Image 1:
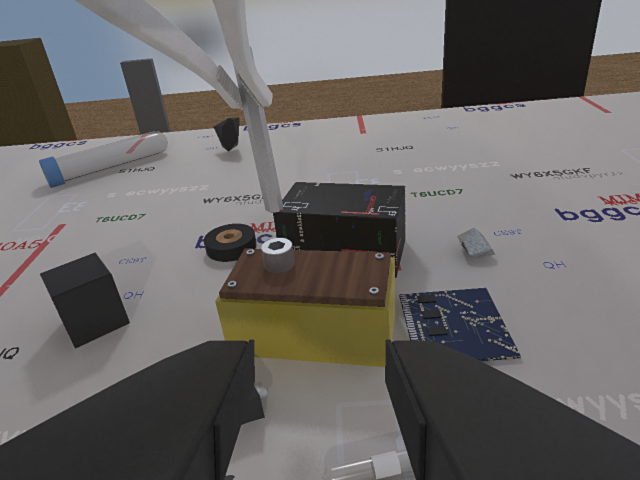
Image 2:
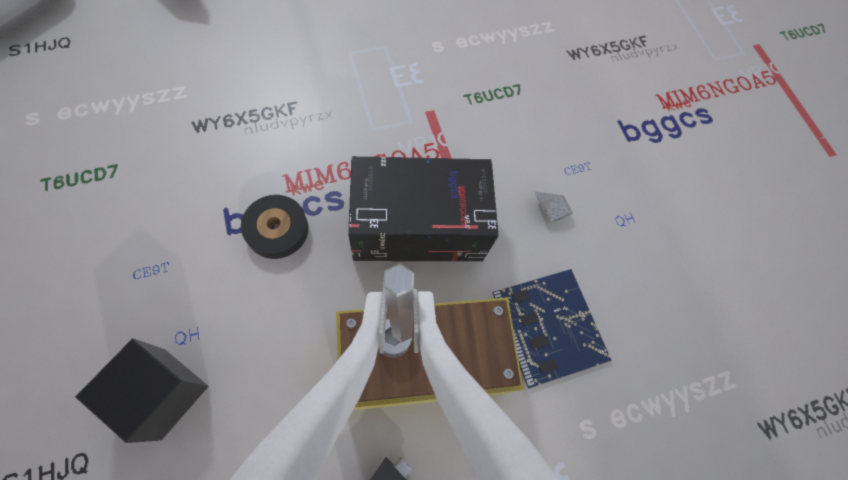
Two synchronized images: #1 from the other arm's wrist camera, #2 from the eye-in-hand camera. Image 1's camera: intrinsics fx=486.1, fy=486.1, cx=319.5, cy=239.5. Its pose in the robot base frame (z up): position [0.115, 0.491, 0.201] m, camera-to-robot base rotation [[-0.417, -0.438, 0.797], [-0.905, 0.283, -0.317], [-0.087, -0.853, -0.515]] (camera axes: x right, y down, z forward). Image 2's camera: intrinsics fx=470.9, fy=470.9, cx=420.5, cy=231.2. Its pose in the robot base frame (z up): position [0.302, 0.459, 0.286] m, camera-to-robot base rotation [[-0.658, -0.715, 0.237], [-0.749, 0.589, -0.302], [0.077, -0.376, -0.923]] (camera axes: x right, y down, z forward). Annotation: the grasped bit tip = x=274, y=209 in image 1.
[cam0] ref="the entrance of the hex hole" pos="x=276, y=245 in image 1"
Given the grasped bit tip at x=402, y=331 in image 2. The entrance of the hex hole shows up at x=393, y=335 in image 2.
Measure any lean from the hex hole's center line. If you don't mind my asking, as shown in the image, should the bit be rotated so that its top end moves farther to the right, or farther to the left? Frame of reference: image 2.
Its top end should move 3° farther to the right.
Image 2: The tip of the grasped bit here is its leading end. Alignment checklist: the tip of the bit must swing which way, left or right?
left
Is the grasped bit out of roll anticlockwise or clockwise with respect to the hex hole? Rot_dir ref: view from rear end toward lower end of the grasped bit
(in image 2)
Clockwise
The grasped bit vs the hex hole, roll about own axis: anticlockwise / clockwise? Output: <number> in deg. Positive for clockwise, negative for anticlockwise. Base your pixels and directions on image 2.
10
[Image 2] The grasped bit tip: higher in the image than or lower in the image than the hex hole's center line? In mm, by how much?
2.3 mm lower
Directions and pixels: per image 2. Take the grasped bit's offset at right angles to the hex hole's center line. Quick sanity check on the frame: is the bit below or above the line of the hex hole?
Below
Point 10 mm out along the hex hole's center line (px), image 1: x=273, y=229
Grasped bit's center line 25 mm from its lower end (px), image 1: x=264, y=162
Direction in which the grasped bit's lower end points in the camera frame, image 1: [0.14, 0.85, 0.50]
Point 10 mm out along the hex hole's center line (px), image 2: x=394, y=331
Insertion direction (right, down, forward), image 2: [-0.08, 0.38, 0.92]
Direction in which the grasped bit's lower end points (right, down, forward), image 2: [-0.02, 0.37, 0.93]
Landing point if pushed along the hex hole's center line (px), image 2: x=400, y=340
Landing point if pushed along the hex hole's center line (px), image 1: x=280, y=248
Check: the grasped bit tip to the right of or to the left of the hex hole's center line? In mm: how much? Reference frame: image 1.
1.9 mm right
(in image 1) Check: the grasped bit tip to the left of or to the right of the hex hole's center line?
Right
